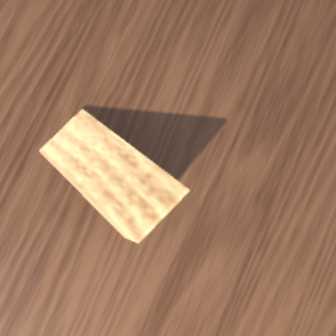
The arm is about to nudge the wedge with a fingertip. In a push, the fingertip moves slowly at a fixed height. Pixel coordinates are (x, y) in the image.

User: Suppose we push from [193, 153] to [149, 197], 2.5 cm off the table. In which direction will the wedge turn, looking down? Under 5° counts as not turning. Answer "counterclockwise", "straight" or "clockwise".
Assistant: clockwise
